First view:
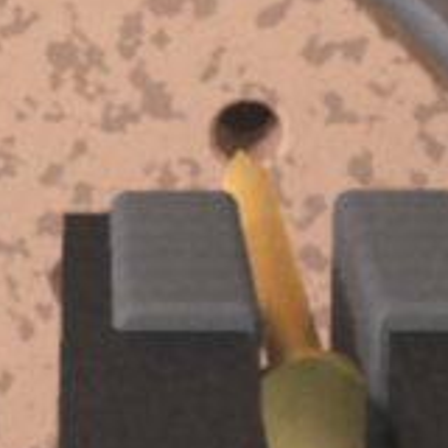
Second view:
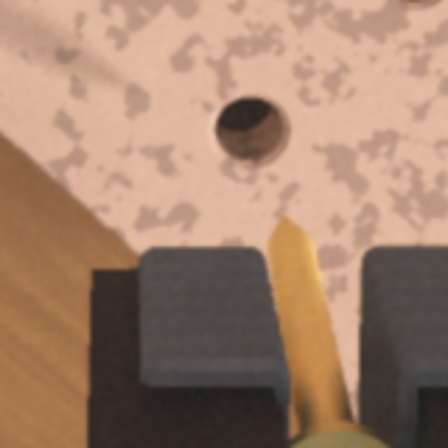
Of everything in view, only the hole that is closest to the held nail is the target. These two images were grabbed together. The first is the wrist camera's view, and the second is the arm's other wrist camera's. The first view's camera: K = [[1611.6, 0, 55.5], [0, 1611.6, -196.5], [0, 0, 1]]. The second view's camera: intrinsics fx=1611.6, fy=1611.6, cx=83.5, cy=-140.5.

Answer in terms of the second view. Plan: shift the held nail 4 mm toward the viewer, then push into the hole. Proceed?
No. Swing the held nail's rear end 3 deg to the right, pivoting on its tip. Then make that move, and push it straight in.
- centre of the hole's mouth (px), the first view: [249, 135]
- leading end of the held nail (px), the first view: [239, 153]
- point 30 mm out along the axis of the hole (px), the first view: [275, 304]
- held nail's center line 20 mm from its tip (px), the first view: [271, 270]
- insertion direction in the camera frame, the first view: [0.05, -0.21, 0.98]
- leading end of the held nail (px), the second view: [283, 217]
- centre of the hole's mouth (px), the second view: [249, 131]
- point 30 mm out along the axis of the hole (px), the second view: [300, 288]
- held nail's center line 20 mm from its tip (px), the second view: [308, 338]
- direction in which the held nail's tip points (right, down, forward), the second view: [0.03, -0.21, 0.98]
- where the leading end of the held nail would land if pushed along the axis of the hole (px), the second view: [266, 164]
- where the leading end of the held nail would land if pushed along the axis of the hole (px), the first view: [232, 101]
